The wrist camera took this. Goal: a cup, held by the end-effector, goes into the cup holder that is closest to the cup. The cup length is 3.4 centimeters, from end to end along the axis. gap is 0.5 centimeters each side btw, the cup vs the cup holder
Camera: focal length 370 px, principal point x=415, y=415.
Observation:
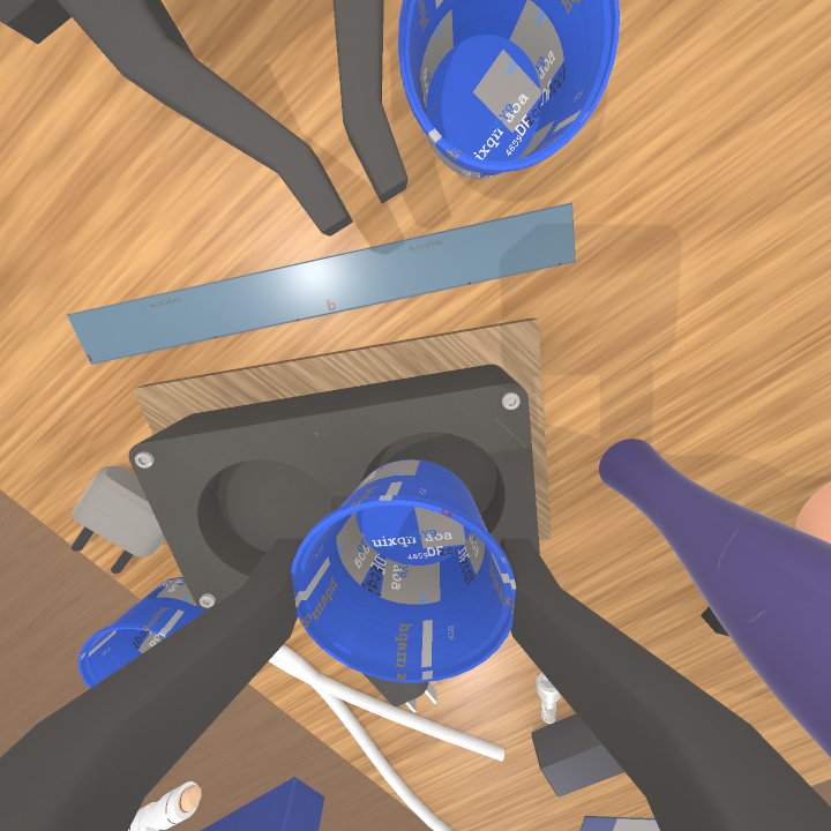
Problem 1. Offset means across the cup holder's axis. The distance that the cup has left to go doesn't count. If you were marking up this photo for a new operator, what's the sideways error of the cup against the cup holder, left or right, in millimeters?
Left, 6.1 mm

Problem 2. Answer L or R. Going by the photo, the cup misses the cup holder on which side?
L

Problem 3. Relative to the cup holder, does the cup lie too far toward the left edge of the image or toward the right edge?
It lies too far toward the left edge.

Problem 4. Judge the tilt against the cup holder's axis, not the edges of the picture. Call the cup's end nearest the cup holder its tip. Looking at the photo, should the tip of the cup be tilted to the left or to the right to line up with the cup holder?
To the left.

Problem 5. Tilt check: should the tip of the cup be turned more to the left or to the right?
left
